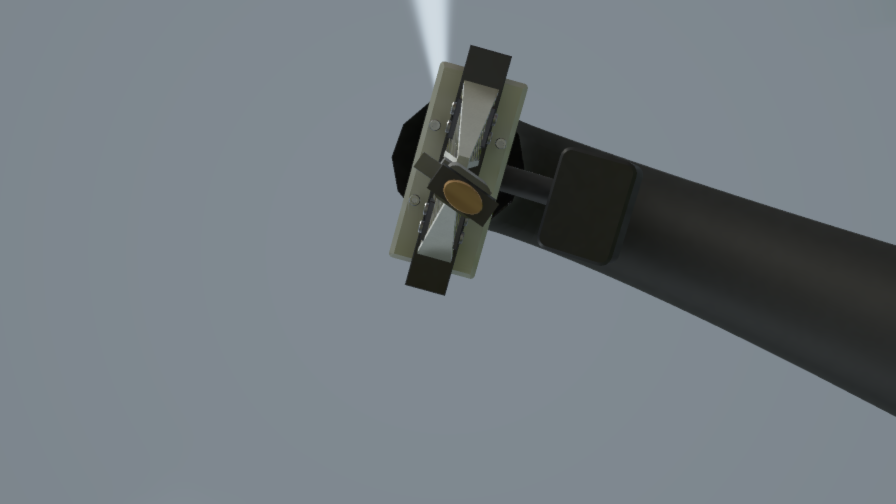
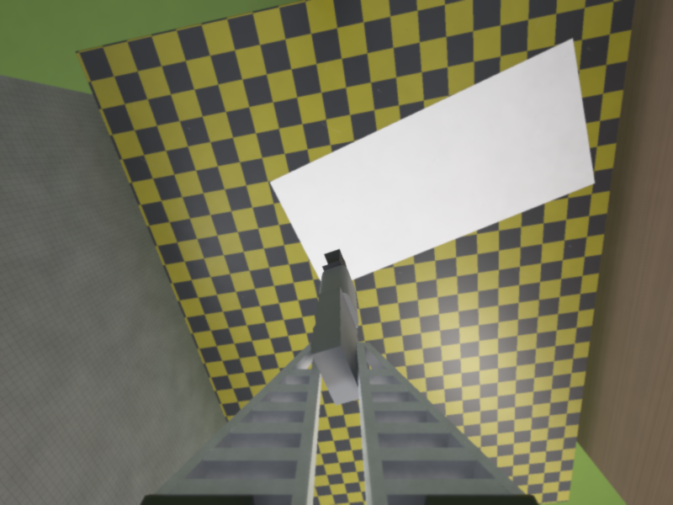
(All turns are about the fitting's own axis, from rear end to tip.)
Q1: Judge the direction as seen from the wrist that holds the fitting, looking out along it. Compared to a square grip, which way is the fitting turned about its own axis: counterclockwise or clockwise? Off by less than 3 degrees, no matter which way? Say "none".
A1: Counterclockwise

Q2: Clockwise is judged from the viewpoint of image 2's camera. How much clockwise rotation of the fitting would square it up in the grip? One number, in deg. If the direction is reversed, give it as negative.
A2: 20

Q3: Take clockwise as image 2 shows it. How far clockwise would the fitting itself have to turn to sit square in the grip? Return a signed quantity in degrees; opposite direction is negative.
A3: 20
